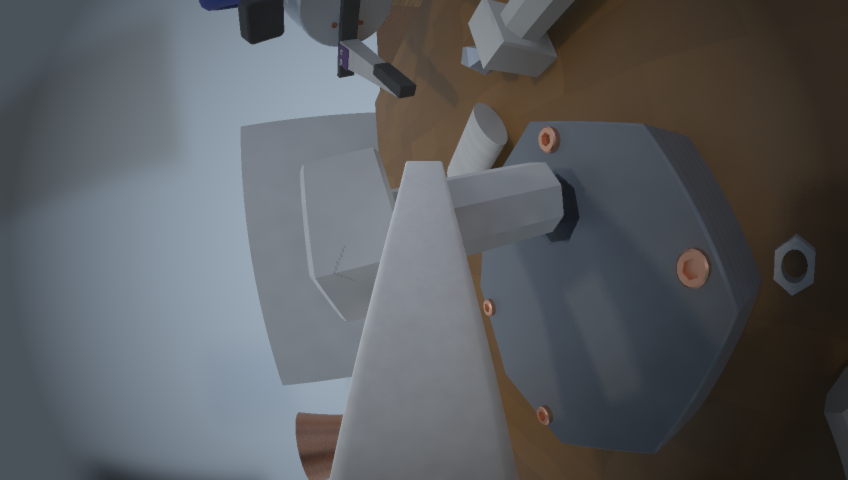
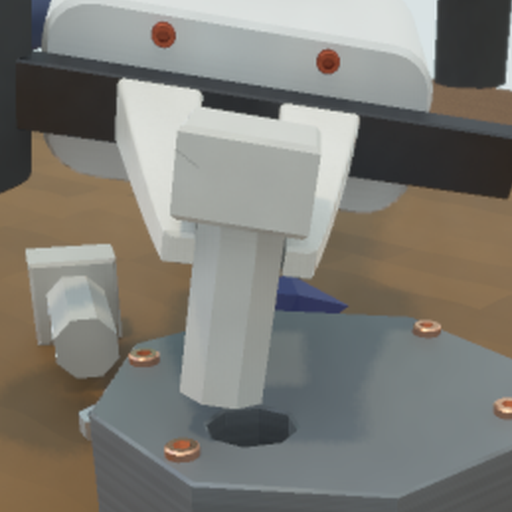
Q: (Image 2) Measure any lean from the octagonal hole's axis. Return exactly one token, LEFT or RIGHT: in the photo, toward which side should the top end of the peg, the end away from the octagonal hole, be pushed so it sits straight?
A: LEFT
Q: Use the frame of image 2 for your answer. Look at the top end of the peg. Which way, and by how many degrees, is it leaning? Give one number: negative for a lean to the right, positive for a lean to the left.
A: -8°
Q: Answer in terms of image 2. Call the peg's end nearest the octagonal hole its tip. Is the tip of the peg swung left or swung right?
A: It's swung left.
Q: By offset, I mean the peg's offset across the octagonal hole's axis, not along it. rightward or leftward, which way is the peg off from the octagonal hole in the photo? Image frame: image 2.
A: leftward
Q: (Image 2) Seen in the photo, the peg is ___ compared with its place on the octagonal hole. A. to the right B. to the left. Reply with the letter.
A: B
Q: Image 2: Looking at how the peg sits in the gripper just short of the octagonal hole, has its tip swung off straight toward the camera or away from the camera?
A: Its tip has swung 2° toward the camera.
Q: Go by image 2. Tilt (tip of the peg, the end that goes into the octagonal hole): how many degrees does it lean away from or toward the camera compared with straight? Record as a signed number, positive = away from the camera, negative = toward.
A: -2°
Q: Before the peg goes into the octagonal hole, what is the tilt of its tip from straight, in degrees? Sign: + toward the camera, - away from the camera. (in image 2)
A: +2°
